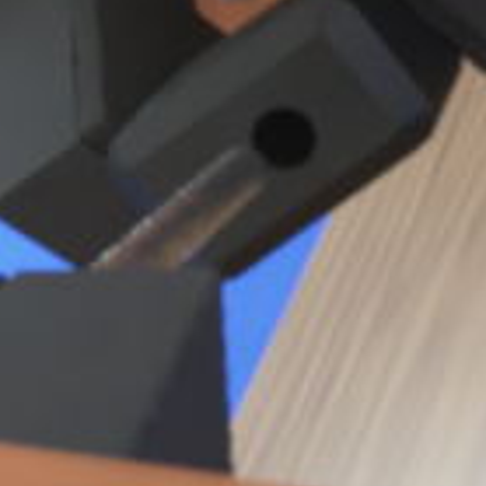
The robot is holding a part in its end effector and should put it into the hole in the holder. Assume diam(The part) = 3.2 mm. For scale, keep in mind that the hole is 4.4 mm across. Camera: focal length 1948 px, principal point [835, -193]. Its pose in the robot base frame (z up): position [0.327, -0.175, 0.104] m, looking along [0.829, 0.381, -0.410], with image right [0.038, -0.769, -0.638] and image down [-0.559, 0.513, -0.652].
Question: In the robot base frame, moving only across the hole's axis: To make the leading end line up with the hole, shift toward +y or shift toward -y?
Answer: -y
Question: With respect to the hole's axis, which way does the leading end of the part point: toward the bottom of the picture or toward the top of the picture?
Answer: Down
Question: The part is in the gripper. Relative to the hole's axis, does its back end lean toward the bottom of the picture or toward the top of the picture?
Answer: Up
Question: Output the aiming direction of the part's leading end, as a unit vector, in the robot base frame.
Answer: [0.87, 0.33, -0.35]
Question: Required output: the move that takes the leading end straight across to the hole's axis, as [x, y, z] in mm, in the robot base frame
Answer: [0.2, -1.0, -0.7]
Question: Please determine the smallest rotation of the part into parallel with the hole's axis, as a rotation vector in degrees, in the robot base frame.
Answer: [2, -5, -1]
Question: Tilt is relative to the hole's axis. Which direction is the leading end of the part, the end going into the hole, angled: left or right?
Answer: right
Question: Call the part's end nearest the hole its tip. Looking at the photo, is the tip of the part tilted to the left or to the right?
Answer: To the right.
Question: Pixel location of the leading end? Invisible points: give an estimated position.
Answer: [245, 169]
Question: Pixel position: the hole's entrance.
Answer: [284, 138]
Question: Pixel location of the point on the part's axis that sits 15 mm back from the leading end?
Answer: [163, 242]
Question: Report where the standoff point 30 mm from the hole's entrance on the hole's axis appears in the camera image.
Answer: [150, 332]
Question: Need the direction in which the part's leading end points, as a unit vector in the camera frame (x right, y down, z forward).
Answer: [0.00, -0.09, 1.00]
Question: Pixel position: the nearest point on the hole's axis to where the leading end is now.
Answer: [263, 167]
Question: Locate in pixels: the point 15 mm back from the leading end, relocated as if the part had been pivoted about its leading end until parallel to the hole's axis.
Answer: [178, 262]
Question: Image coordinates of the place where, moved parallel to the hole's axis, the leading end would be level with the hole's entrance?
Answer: [265, 140]
